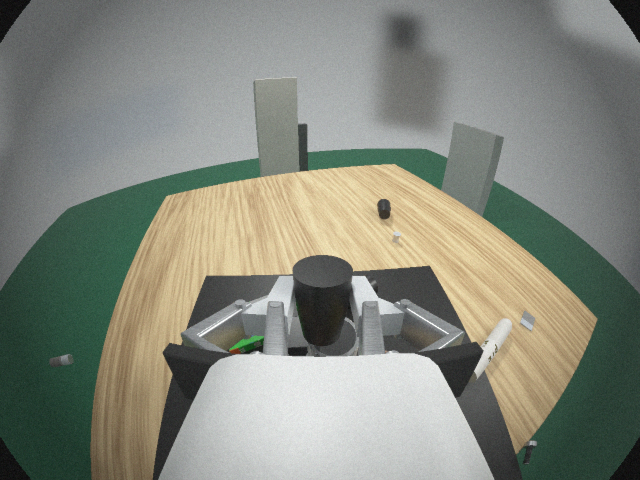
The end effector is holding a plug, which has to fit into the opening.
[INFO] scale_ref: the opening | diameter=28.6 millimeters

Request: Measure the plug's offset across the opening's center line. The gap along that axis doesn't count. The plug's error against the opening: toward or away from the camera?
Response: Toward
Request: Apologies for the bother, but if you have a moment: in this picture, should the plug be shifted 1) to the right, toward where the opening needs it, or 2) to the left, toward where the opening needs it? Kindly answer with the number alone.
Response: 1
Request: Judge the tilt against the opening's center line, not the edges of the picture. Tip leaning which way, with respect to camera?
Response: Toward the camera.
